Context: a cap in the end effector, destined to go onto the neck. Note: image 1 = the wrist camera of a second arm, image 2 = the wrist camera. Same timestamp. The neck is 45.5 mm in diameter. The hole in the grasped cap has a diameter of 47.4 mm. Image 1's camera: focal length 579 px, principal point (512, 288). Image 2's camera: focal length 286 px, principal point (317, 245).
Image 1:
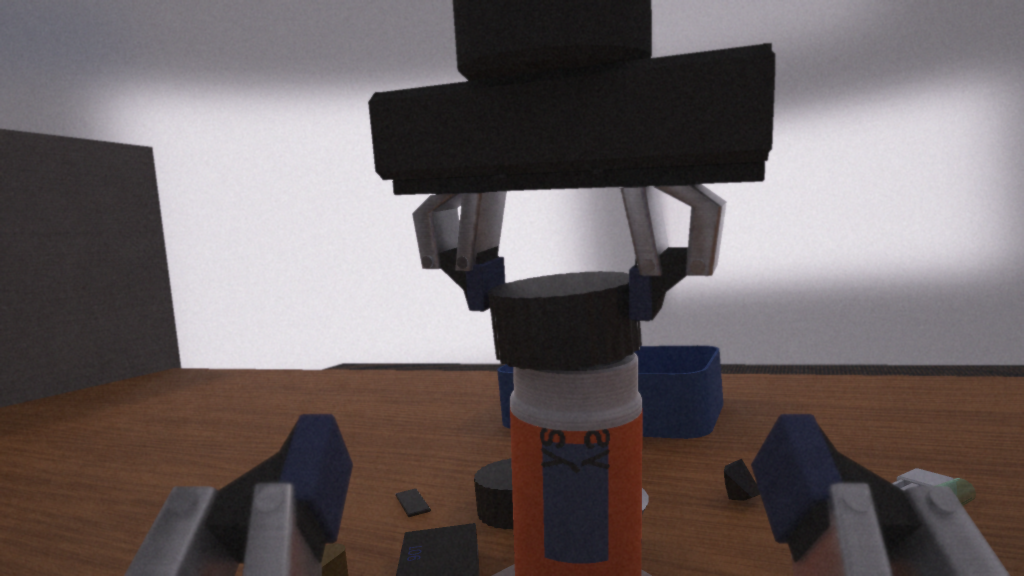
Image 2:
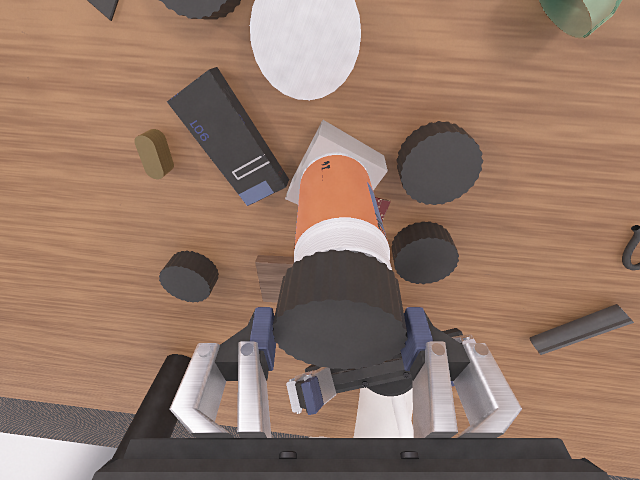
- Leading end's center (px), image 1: (567, 348)
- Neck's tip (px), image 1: (574, 353)
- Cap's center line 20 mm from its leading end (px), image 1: (562, 294)
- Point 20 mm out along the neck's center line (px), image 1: (574, 300)
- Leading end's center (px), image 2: (339, 291)
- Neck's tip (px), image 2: (343, 285)
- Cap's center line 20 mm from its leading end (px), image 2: (338, 330)
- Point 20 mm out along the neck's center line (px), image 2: (347, 322)
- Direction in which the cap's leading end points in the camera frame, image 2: [0.08, -0.68, 0.73]
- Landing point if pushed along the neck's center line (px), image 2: (339, 287)
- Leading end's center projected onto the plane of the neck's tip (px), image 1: (567, 354)

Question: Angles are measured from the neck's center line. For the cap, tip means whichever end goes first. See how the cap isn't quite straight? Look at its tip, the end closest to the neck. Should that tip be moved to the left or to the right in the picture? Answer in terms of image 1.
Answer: Left

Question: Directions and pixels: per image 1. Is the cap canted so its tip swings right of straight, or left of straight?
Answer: Right

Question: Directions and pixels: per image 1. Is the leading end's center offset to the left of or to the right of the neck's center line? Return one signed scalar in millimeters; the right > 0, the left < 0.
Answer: -2.5

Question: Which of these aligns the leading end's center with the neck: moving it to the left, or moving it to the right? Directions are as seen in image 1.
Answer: Right

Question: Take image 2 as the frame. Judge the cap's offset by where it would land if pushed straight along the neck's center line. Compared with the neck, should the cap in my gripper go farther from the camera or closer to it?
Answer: It should go closer to the camera.

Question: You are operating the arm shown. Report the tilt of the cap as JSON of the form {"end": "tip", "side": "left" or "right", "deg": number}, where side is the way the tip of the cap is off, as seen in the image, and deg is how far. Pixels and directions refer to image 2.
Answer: {"end": "tip", "side": "right", "deg": 4.5}

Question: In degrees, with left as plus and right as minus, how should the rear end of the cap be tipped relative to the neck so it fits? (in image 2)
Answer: -4.5°
